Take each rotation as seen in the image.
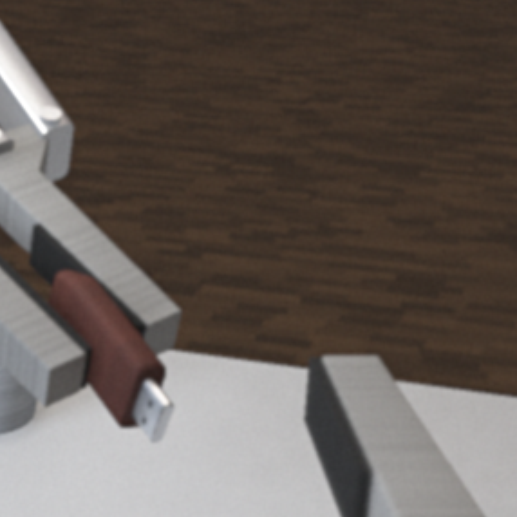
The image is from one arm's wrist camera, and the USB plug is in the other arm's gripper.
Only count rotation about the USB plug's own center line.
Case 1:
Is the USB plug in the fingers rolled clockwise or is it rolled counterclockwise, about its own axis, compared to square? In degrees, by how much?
clockwise, 14°
